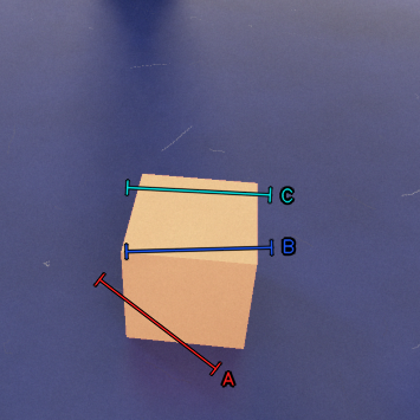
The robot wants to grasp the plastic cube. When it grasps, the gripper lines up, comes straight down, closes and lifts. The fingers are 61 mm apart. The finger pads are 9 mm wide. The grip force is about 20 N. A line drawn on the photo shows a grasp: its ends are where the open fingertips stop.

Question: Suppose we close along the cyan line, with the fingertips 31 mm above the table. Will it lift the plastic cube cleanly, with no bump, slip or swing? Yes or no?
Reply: No
